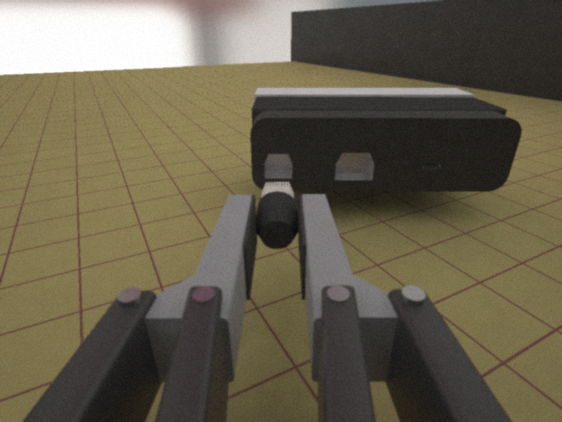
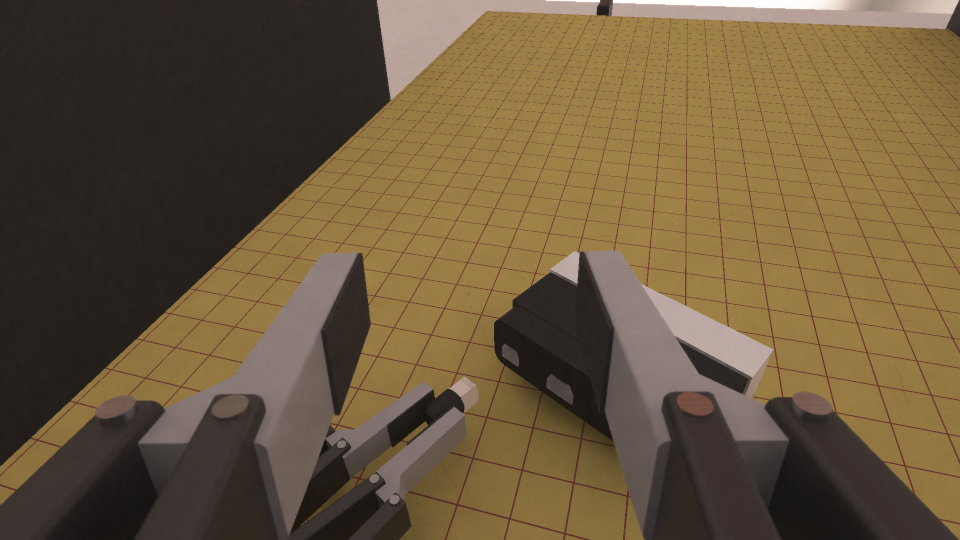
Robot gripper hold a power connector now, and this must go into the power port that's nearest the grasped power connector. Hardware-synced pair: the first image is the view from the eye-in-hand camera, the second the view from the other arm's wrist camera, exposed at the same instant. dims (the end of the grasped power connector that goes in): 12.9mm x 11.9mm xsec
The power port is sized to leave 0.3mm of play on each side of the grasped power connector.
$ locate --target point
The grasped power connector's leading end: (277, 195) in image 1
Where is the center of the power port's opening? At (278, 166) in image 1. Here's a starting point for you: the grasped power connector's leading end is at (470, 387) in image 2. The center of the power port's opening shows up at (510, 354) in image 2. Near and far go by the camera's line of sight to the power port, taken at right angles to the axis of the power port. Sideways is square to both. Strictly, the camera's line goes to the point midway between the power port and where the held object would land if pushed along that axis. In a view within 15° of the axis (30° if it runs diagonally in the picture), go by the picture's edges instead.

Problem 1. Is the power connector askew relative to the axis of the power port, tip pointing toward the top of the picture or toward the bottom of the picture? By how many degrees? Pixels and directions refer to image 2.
1° up
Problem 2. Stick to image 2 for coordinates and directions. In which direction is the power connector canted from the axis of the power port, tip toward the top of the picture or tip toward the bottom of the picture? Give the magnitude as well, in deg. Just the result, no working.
1° up
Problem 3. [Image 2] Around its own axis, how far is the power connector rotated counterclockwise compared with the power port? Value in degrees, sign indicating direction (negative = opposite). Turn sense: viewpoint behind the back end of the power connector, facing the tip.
1
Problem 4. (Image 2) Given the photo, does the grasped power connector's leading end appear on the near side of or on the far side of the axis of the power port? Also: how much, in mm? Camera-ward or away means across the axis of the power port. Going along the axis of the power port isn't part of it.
0.1 mm to the near side
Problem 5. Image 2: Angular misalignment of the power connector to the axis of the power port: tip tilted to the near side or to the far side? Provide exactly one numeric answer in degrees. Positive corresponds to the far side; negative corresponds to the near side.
0
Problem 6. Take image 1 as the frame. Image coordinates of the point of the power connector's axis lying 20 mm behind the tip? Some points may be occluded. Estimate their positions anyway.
(277, 219)
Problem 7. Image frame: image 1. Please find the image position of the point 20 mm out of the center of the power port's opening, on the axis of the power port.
(277, 182)
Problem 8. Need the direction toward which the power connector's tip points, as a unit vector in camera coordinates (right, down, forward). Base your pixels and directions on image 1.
[-0.01, -0.45, 0.89]
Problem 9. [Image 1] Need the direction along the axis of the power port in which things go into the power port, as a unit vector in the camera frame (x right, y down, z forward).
[0.01, -0.45, 0.89]
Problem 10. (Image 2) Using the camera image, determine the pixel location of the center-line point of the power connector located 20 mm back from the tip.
(444, 408)
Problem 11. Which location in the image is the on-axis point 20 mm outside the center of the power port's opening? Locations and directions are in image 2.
(487, 373)
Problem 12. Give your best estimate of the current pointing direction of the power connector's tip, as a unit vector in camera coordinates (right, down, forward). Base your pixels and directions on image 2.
[0.69, -0.47, 0.55]
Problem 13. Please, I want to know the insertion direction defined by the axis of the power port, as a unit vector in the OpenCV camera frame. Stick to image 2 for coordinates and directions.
[0.70, -0.46, 0.54]
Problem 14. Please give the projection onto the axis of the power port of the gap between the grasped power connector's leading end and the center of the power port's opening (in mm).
33.7
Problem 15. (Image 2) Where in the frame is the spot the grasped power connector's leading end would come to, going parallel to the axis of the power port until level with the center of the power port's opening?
(510, 354)
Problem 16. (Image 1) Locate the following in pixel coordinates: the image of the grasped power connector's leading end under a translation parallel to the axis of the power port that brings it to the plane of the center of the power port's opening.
(278, 166)
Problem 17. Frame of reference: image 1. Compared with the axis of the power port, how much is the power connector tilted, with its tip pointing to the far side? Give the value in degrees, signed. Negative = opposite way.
0
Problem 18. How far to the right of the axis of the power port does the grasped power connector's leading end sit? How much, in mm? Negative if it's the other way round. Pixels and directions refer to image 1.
0.2
